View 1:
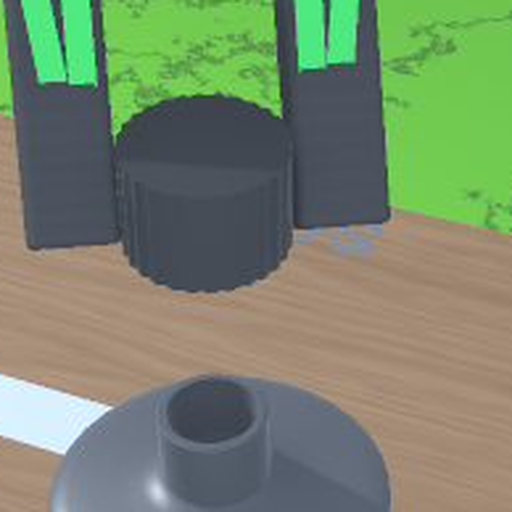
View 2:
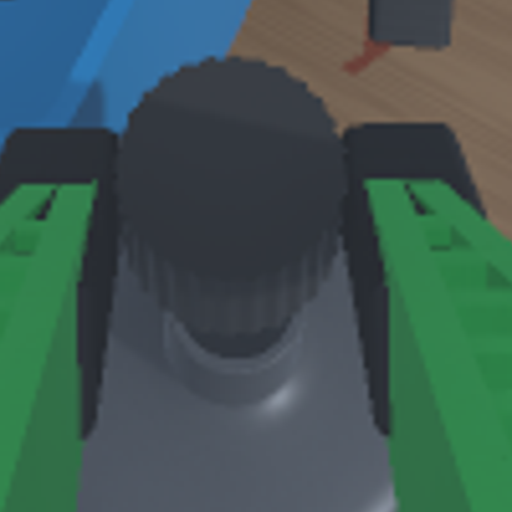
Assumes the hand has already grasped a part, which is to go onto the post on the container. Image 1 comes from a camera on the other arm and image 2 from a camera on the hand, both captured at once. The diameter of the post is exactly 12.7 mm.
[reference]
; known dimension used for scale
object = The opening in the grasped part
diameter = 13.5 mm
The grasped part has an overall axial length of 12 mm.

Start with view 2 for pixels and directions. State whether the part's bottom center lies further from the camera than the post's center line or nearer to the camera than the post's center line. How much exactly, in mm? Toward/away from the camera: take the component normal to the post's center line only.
Nearer, 2.0 mm
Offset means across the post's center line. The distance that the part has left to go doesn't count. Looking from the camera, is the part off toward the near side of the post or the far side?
Near side
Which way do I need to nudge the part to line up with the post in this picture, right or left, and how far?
Right, 1.0 mm
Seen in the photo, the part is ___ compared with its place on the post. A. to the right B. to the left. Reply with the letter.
B
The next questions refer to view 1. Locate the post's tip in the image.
(211, 410)
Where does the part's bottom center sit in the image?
(206, 238)
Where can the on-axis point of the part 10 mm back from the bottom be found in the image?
(204, 158)
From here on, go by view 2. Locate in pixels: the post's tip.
(235, 299)
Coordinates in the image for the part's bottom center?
(231, 222)
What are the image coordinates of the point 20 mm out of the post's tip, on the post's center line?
(244, 214)
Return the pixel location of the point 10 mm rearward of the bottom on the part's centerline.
(230, 174)
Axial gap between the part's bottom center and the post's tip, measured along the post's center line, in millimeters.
23.1 mm
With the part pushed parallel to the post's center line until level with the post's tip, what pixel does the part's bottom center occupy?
(222, 320)
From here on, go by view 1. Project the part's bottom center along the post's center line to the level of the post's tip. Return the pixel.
(220, 397)
